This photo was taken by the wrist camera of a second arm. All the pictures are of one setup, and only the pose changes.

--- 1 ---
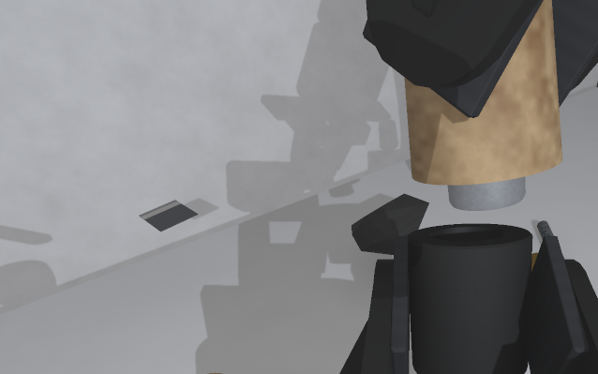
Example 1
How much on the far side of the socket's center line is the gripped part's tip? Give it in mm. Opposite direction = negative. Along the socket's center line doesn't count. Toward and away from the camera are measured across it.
2.5

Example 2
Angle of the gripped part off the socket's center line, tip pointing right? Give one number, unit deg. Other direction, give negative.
4
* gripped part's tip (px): x=487, y=199
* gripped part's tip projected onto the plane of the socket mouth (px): x=486, y=230
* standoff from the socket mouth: 5.9 mm

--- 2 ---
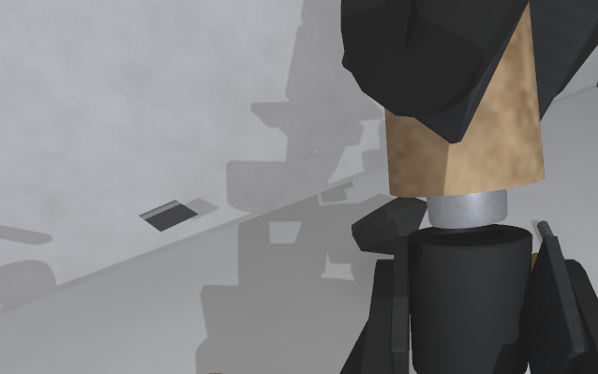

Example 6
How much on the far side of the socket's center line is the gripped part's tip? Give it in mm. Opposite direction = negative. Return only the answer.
-2.4

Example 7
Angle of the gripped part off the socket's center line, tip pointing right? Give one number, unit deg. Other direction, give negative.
4
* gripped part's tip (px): x=468, y=220
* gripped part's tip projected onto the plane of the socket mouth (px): x=468, y=235
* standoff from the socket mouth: 2.9 mm

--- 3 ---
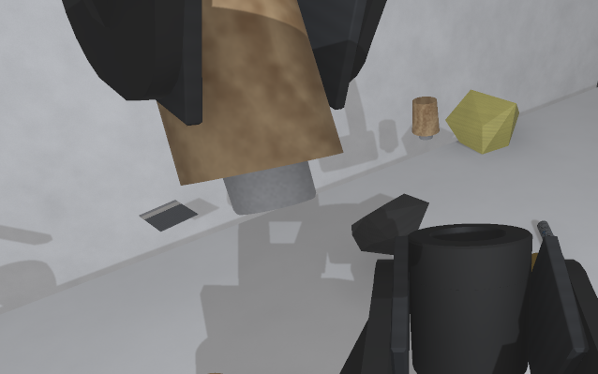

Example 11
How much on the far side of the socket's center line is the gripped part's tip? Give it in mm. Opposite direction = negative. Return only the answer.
-0.6

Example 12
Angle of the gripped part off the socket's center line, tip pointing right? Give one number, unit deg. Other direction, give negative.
8
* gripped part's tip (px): x=277, y=204
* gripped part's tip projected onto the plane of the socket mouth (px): x=282, y=245
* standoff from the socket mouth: 7.3 mm

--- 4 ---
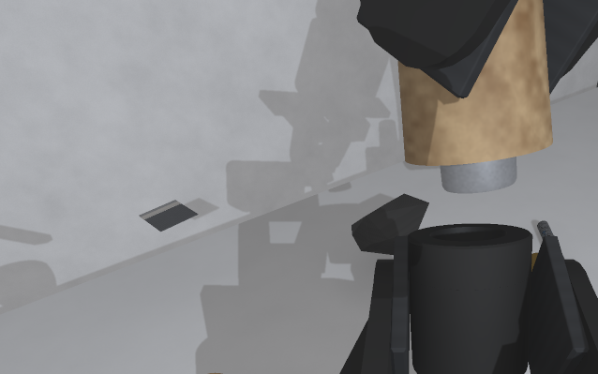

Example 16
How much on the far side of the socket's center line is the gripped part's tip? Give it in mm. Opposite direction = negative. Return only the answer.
4.3

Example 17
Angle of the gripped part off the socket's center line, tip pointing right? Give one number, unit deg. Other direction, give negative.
4
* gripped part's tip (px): x=479, y=184
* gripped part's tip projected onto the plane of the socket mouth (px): x=479, y=229
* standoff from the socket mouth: 8.7 mm

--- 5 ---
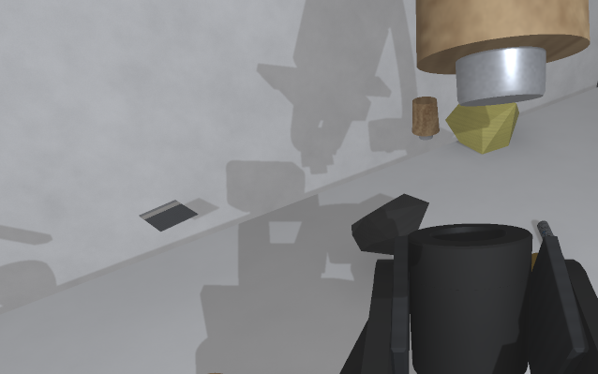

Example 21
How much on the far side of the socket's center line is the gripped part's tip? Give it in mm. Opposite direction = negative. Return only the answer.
-2.5

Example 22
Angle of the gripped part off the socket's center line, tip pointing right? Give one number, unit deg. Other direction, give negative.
2
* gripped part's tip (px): x=500, y=100
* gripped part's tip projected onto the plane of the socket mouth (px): x=498, y=235
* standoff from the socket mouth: 22.6 mm

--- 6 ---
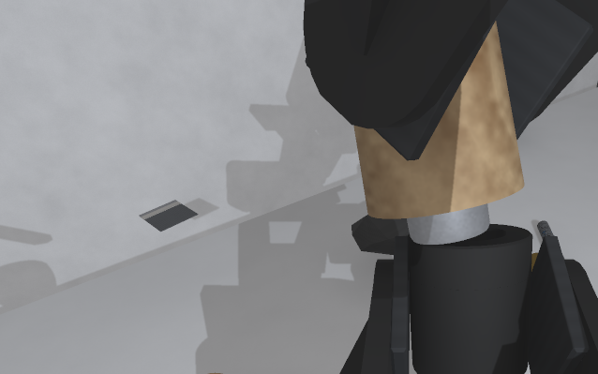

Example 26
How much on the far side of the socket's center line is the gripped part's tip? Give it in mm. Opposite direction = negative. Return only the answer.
-5.1

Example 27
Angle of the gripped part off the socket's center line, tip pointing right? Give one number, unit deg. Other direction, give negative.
8
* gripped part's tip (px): x=450, y=232
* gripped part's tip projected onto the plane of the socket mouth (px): x=450, y=239
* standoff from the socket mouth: 1.2 mm

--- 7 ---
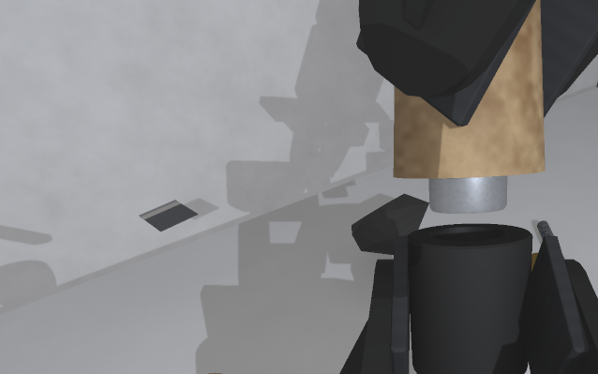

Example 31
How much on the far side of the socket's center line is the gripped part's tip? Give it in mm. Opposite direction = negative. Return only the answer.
0.0

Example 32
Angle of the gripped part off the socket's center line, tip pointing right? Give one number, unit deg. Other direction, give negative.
0
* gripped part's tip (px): x=467, y=208
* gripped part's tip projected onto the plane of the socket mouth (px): x=468, y=233
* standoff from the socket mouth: 4.6 mm

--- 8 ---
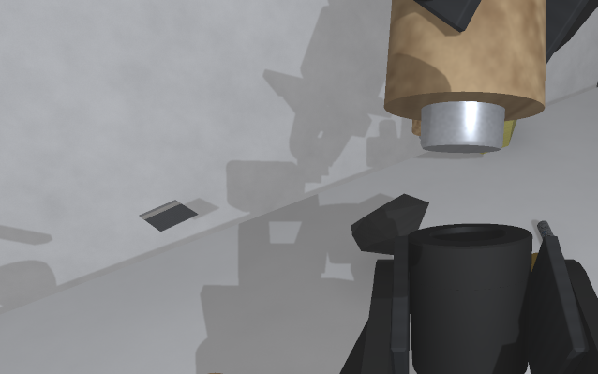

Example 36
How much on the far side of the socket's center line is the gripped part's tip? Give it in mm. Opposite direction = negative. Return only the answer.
-2.0

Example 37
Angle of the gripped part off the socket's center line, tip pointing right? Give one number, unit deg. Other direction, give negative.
-3
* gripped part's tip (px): x=461, y=149
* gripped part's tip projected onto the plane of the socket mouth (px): x=462, y=235
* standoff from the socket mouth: 15.2 mm
